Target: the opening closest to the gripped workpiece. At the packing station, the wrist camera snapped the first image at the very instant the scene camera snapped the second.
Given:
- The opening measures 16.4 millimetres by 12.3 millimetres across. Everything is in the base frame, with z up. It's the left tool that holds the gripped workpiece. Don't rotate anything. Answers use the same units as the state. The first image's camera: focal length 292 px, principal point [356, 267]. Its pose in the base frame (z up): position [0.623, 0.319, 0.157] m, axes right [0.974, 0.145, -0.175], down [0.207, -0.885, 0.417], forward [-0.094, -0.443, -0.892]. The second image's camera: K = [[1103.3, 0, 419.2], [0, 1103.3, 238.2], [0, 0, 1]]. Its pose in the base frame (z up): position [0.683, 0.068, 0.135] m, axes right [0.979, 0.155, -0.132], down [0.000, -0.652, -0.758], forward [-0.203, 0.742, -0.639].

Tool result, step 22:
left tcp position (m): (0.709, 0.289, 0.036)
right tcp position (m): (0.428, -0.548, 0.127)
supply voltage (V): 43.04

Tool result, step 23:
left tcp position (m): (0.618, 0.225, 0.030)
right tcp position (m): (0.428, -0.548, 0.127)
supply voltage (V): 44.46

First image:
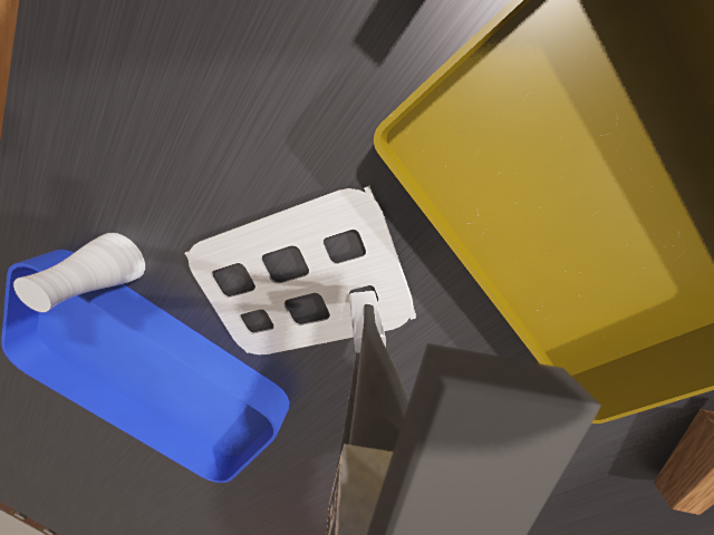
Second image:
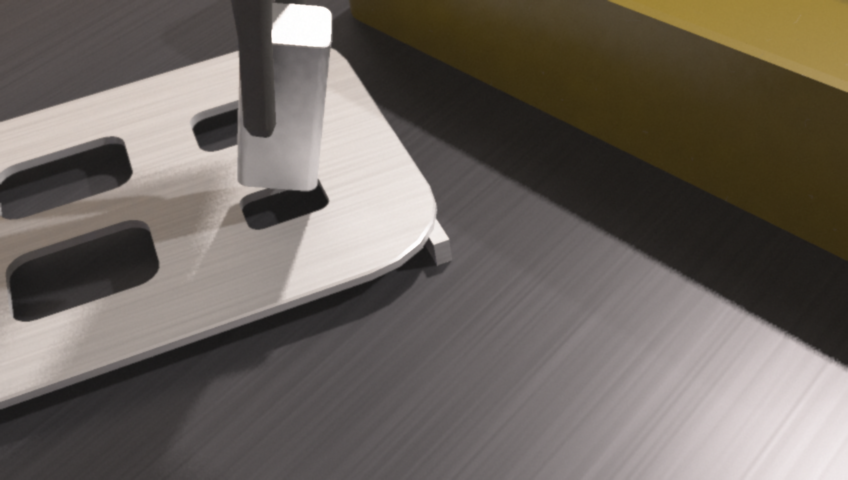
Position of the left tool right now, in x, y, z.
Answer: (0.618, 0.225, 0.030)

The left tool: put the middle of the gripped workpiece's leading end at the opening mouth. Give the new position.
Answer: (0.618, 0.223, 0.023)
